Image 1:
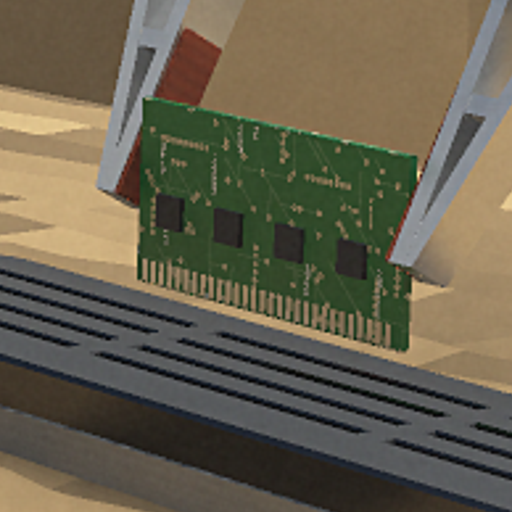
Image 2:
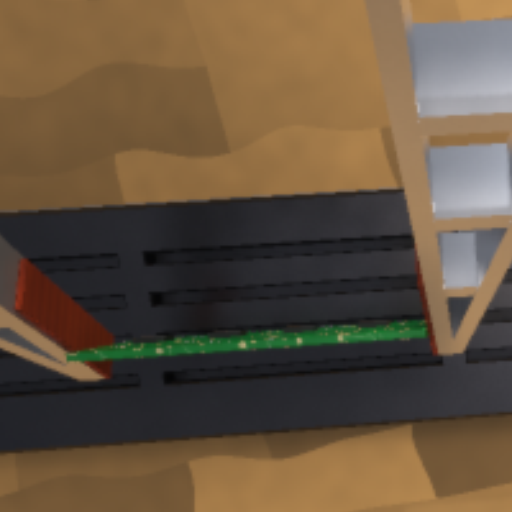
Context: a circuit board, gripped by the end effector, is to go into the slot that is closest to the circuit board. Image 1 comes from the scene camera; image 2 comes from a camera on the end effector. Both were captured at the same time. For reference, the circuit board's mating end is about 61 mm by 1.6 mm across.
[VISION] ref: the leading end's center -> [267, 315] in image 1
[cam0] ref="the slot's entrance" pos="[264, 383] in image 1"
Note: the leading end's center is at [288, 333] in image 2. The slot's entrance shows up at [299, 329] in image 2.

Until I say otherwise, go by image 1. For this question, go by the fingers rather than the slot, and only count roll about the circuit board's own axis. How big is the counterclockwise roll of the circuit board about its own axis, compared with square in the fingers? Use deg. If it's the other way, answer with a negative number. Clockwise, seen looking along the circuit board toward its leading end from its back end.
0
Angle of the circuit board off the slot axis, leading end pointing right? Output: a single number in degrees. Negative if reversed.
0
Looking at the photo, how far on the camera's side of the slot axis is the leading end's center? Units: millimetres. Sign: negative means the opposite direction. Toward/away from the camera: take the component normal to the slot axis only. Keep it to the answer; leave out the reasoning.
0
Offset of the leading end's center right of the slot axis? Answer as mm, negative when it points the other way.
0
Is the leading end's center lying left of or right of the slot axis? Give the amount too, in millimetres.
0 mm
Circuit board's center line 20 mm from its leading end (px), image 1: [272, 190]
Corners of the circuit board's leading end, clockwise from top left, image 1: [140, 281], [148, 280], [403, 350], [396, 351]
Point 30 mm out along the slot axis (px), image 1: [272, 197]
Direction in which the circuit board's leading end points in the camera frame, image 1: [-0.03, 0.97, 0.24]
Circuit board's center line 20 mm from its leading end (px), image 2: [263, 340]
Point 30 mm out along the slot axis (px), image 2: [265, 340]
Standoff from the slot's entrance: 11 mm
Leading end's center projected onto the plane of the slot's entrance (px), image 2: [299, 329]
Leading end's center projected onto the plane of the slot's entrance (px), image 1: [264, 383]
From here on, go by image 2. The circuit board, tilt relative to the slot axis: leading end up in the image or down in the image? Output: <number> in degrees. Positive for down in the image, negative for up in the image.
0
